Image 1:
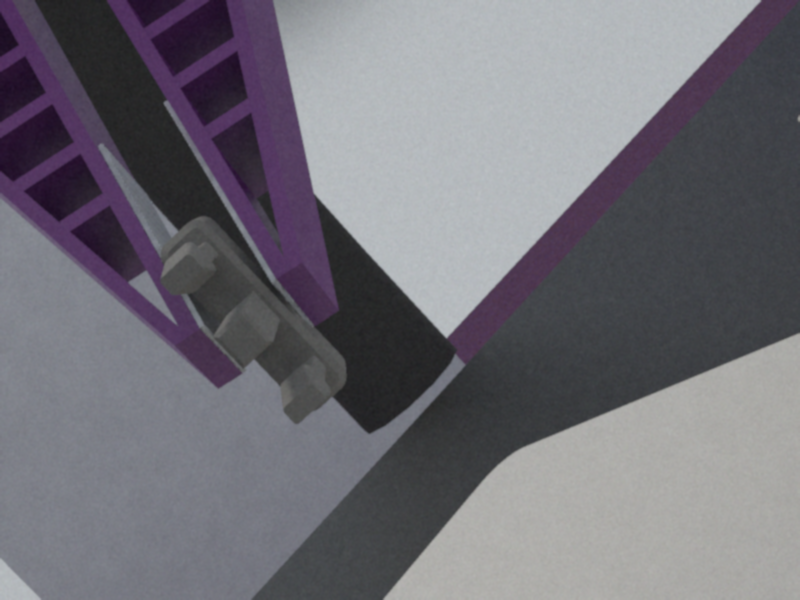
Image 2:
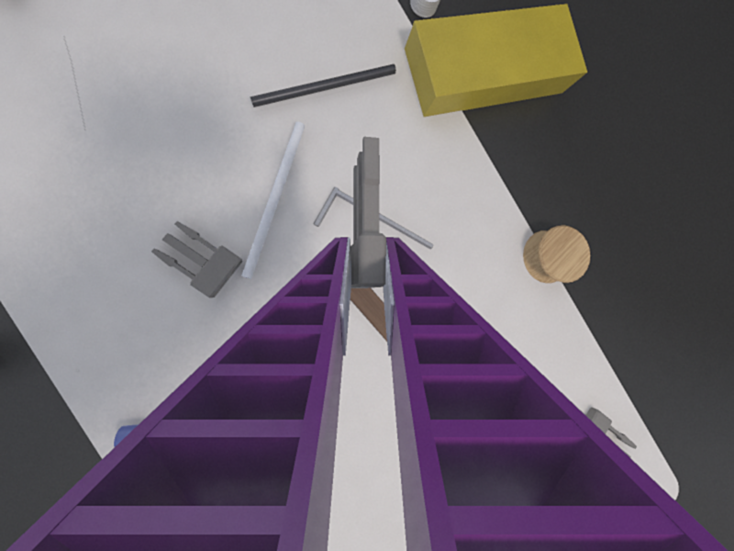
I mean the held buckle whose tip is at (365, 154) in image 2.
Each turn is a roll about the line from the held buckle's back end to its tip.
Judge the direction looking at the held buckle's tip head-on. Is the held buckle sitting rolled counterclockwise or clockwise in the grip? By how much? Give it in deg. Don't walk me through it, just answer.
10° counterclockwise

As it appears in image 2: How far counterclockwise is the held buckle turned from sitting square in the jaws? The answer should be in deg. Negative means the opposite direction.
-10

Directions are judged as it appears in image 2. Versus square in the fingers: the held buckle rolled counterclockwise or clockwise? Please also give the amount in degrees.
10° clockwise
